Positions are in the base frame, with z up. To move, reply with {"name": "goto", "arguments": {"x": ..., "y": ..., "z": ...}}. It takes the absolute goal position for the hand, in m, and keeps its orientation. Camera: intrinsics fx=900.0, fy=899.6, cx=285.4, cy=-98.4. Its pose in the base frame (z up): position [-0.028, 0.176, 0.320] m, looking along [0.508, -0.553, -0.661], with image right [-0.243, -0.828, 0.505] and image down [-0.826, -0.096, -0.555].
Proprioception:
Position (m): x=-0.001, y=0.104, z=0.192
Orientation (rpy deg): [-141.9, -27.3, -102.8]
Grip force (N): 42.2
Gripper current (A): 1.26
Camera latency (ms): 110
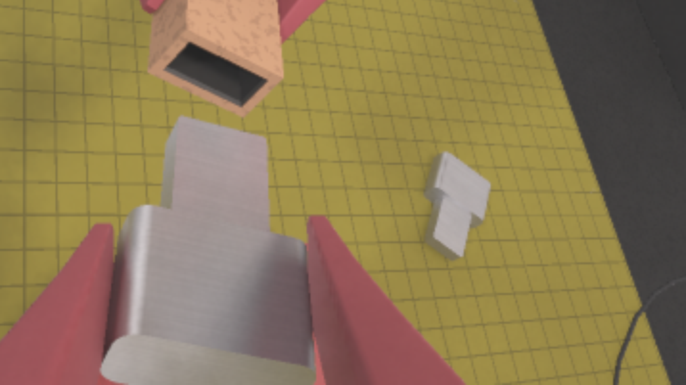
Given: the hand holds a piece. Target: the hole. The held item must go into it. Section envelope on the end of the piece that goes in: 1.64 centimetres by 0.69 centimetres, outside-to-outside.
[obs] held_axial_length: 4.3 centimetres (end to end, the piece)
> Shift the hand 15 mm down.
{"name": "goto", "arguments": {"x": -0.001, "y": 0.104, "z": 0.177}}
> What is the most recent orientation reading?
[-141.9, -27.3, -102.8]
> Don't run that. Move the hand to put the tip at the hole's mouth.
{"name": "goto", "arguments": {"x": 0.014, "y": 0.097, "z": 0.186}}
